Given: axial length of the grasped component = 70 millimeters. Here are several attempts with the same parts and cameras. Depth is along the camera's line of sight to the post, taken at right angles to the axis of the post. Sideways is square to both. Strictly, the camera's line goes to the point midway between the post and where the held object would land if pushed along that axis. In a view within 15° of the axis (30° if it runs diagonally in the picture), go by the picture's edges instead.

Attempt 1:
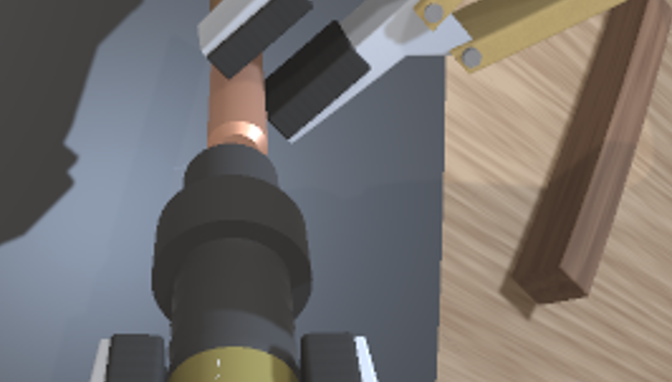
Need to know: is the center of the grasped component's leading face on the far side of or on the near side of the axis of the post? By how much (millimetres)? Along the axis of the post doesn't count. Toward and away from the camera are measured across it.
1 mm to the far side
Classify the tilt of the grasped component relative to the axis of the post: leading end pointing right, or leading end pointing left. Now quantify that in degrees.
0°
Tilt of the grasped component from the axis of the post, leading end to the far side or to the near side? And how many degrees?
0°

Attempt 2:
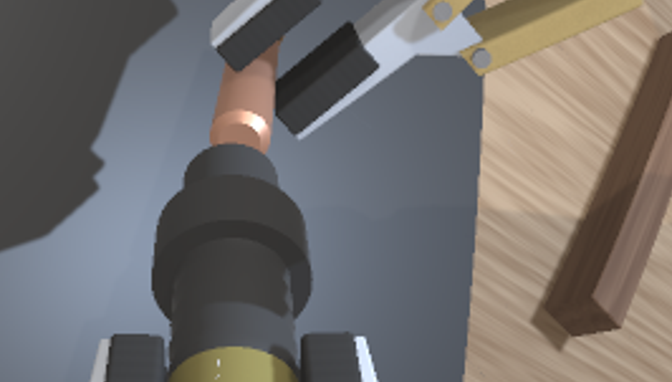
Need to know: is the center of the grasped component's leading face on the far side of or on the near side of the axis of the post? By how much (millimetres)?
3 mm to the far side
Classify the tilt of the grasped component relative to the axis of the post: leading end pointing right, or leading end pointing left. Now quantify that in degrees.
5° left
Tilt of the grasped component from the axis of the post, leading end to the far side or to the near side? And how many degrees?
2° to the near side

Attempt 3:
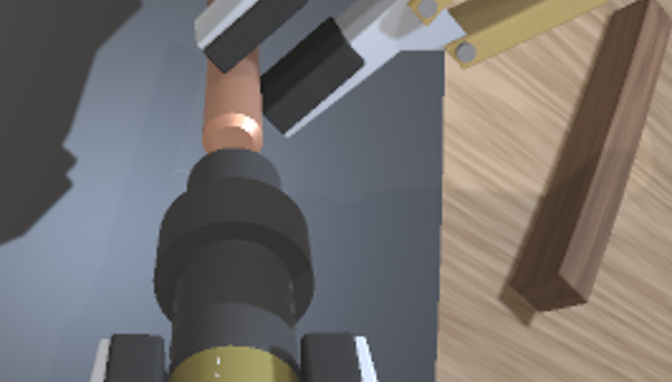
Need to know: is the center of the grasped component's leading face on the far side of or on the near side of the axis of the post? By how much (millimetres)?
3 mm to the far side
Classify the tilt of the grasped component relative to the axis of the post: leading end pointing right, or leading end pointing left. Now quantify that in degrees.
0°
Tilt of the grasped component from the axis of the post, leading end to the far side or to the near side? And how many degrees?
0°

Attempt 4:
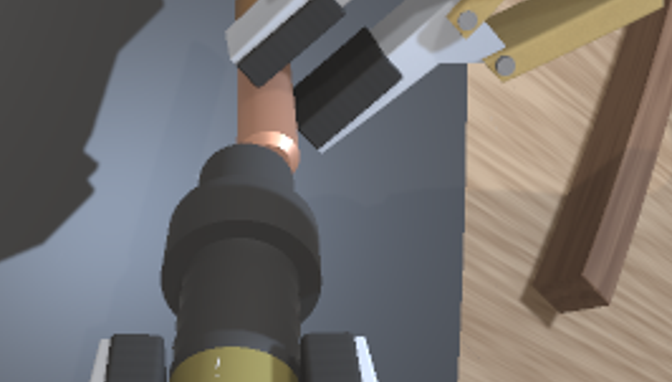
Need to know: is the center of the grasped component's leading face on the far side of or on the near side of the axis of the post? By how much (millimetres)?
1 mm to the far side
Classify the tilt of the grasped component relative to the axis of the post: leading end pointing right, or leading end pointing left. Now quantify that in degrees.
2° right
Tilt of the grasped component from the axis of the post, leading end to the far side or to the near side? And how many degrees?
0°

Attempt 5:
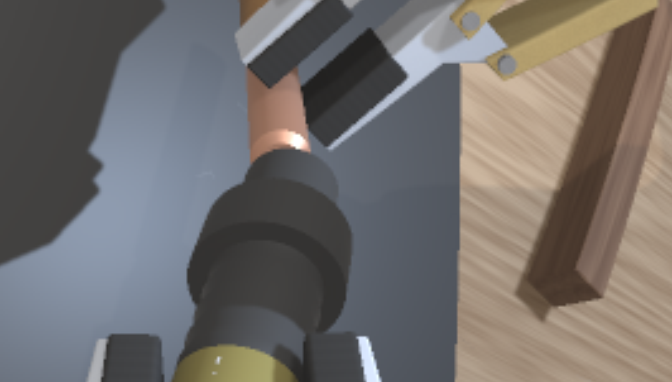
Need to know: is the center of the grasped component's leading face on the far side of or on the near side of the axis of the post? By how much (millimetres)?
1 mm to the near side
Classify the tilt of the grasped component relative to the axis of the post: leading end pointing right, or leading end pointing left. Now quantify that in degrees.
11° right
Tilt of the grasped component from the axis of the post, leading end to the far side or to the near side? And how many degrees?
2° to the far side

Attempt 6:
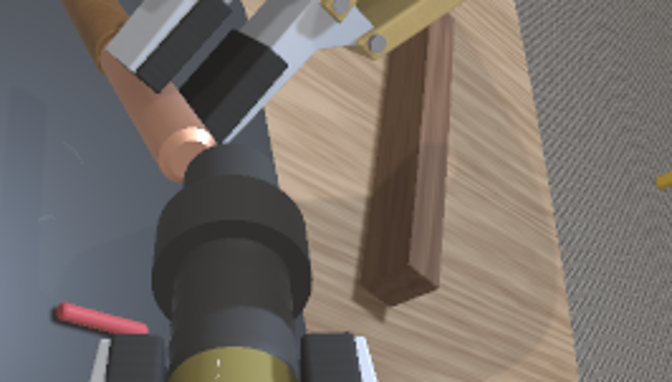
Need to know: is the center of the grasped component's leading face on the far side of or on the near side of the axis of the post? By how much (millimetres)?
3 mm to the far side
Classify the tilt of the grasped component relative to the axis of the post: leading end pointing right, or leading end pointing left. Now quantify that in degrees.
18° right

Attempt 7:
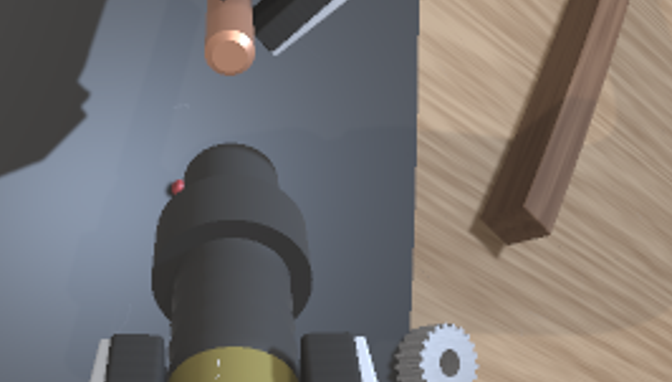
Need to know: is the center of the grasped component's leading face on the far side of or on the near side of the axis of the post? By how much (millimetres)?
0 mm
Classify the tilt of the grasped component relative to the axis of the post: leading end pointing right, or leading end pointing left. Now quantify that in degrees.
0°
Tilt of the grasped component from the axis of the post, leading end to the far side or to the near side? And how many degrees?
0°

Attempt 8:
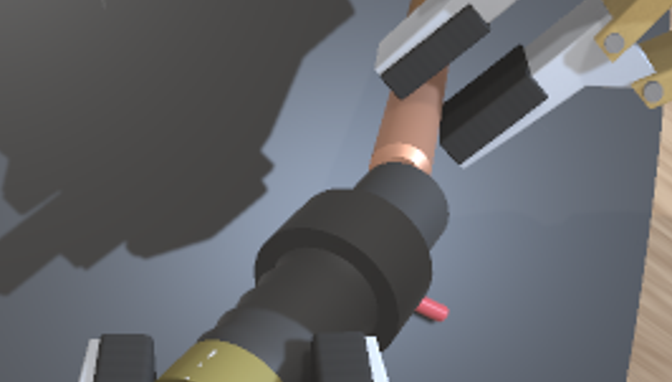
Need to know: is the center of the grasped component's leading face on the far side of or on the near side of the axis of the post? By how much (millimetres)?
2 mm to the near side
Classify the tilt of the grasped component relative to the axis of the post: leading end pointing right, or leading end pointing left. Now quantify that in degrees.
17° right
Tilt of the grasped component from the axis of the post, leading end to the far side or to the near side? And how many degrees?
2° to the near side
